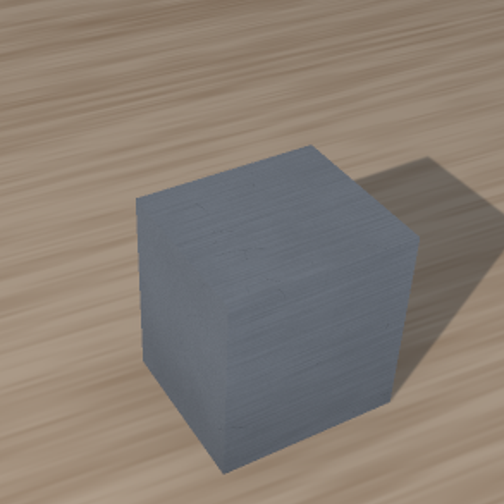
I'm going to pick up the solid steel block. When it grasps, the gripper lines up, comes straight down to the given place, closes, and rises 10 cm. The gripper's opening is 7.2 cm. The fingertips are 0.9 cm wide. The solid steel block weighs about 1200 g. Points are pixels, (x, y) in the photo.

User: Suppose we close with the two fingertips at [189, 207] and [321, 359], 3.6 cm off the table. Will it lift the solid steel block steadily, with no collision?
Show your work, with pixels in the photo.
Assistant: Way in: clear.
The fingers overlap it by 2.4 cm from their tips.
Width at the pads: 4.8 cm
Once gripped, the pads press on it head-on.
Weight: about 1200 g
Center of mass: [268, 305], 0.3 cm horizontally from the middle of where it's gripped
The pads can hold that.
Answer: Yes
